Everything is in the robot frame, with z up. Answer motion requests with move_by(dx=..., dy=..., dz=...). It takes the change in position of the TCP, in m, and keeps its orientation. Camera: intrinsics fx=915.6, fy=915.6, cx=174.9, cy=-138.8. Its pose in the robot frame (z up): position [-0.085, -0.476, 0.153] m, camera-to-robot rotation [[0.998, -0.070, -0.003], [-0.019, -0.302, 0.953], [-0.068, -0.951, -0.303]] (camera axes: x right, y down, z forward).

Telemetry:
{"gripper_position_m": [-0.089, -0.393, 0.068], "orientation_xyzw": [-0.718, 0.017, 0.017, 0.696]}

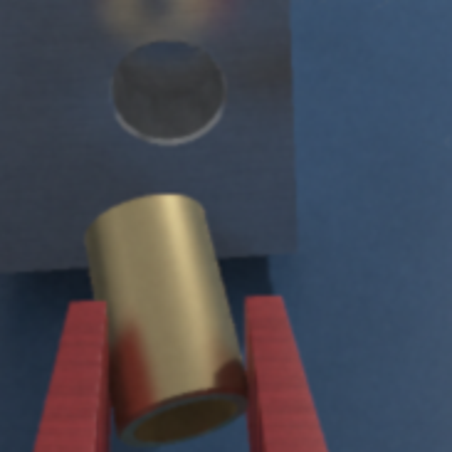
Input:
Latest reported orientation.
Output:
[-0.718, 0.017, 0.017, 0.696]
